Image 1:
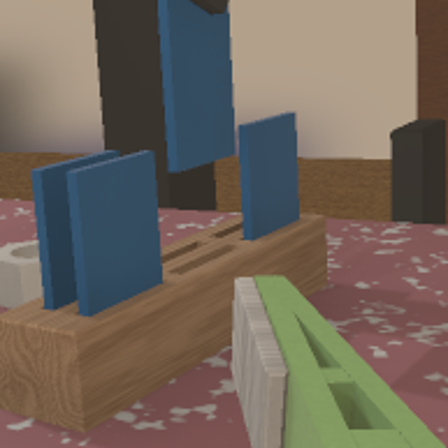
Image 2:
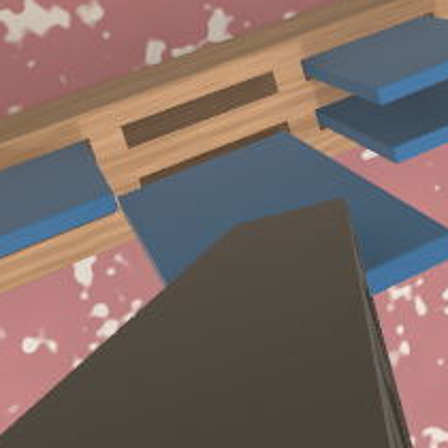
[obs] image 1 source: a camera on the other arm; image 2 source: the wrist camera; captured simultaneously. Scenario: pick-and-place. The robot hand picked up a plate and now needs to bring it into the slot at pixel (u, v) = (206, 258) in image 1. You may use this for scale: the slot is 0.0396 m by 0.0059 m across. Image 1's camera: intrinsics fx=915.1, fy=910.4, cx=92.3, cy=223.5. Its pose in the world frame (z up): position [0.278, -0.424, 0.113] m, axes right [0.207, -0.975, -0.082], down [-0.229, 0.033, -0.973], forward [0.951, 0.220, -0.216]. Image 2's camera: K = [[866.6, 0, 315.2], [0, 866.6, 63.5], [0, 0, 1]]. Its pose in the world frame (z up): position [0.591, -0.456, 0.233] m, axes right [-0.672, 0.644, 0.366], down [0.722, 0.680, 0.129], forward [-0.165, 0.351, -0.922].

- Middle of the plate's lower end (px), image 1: (203, 163)
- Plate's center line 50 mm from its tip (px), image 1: (195, 16)
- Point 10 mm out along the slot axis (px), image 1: (204, 230)
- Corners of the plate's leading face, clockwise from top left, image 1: (168, 172), (227, 154), (236, 154), (178, 172)
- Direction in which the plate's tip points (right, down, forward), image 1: [0.08, 0.97, 0.22]
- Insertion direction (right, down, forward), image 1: [0.08, 0.97, 0.22]
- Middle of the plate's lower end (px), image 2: (206, 170)
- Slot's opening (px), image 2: (202, 108)
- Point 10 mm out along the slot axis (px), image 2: (212, 116)
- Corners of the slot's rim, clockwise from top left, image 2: (120, 126), (272, 70), (278, 92), (128, 149)
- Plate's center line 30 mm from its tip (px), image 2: (248, 211)
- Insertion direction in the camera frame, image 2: [-0.37, -0.13, 0.92]
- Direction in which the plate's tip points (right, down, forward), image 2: [-0.37, -0.13, 0.92]
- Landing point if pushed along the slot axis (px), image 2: (173, 138)
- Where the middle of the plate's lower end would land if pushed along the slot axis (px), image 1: (208, 251)
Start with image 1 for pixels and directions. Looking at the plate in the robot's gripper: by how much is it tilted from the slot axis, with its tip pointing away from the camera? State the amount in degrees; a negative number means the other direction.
0.0
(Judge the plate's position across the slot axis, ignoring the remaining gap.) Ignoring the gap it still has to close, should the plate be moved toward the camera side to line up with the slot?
Yes
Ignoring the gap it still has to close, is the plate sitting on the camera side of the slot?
No
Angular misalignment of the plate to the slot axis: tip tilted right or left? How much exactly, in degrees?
0.0 degrees
